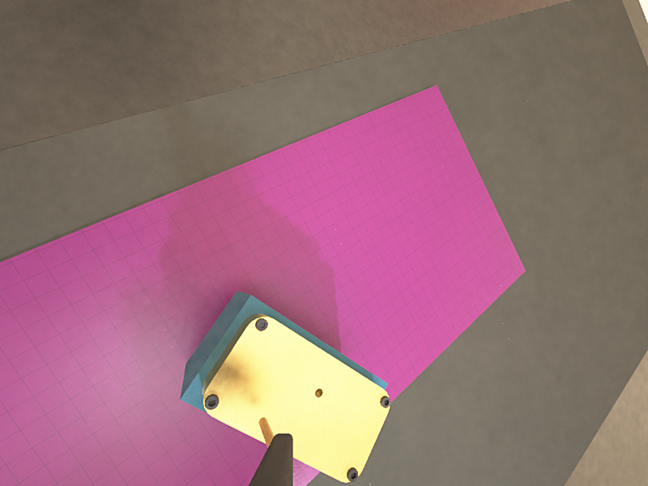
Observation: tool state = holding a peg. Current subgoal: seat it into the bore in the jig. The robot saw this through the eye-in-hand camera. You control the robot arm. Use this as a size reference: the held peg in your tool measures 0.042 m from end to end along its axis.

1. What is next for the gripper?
Tilt the peg's tail end 2.4 degrees down in the image, pivoting on its tip. Shift the peg 33 mm right and 4 mm up in the image. Then slide it straight in.
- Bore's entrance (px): (319, 393)
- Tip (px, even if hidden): (262, 421)
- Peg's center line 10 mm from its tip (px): (266, 430)
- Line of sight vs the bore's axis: 29.2 degrees
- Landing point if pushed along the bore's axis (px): (258, 411)
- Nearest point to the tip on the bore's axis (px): (327, 401)
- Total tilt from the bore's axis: 3.1 degrees
